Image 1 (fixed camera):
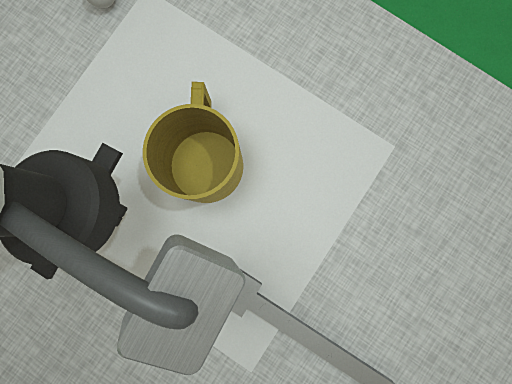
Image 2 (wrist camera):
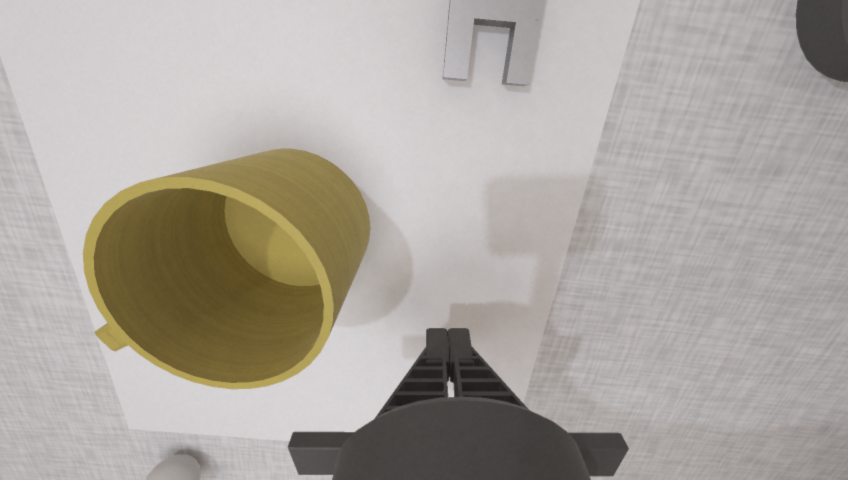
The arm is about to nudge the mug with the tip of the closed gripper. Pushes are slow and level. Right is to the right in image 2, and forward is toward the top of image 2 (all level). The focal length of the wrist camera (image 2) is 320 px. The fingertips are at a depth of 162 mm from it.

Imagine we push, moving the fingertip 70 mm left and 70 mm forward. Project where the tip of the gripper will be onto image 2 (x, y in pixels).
(287, 202)

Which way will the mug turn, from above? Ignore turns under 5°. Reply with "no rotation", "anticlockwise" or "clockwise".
anticlockwise
